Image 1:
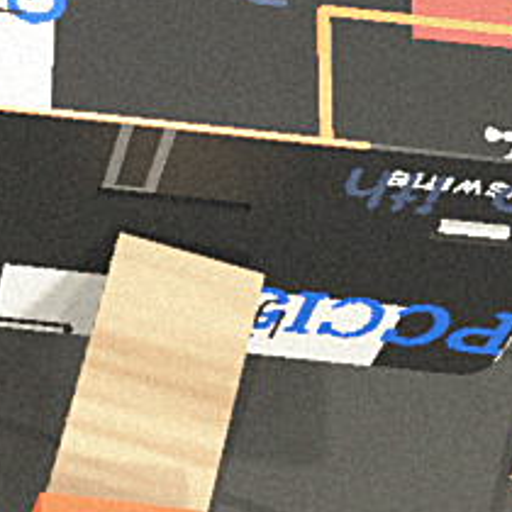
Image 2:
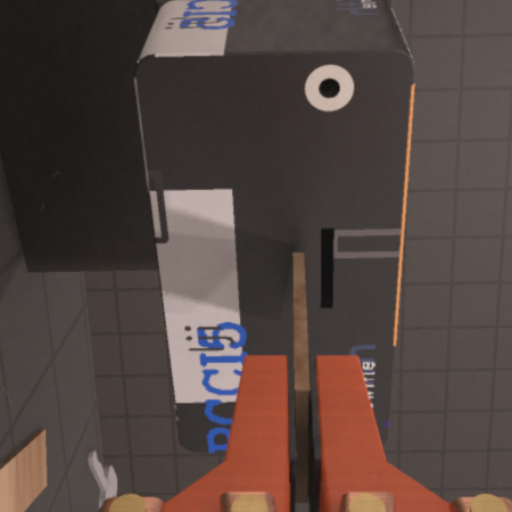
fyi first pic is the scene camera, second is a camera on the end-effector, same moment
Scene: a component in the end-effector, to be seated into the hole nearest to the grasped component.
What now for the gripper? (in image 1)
Tilt the component's tail end 11° right, pivoting on its tip. Move the component 3 mm left and 7 mm toward the camera. Then guide it straight in.
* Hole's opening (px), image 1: (173, 201)
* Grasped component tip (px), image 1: (190, 257)
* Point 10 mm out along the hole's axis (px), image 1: (172, 261)
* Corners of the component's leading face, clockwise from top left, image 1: (120, 231), (264, 273), (260, 282), (117, 240)
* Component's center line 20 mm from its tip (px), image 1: (159, 374)
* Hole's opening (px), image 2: (327, 269)
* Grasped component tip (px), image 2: (298, 296)
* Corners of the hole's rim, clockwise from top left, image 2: (321, 228), (334, 228), (333, 308), (320, 308)
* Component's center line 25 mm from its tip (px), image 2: (299, 351)
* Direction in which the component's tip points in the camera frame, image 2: [0.01, -0.36, 0.93]
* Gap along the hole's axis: 4 mm
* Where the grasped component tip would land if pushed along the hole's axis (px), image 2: (297, 284)
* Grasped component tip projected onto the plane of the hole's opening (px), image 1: (190, 230)
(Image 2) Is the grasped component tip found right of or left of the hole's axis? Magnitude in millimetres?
7 mm left
